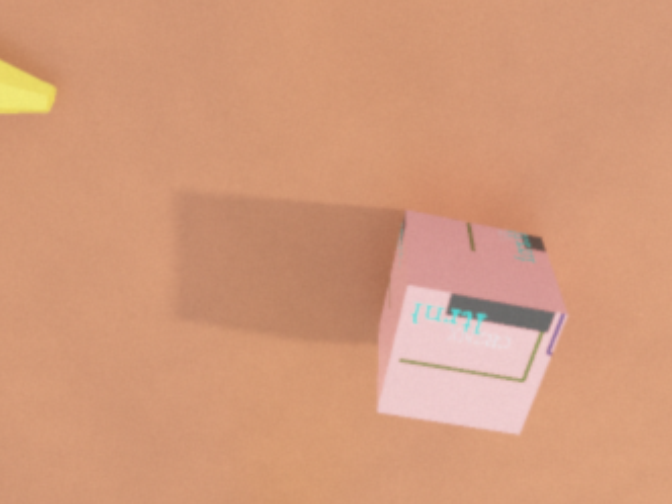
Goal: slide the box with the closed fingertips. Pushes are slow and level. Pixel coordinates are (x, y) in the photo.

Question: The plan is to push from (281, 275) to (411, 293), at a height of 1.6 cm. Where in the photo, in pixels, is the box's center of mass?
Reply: (462, 321)

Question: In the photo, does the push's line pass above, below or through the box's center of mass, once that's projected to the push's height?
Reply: Through it

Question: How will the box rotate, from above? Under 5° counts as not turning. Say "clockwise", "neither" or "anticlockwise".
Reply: neither
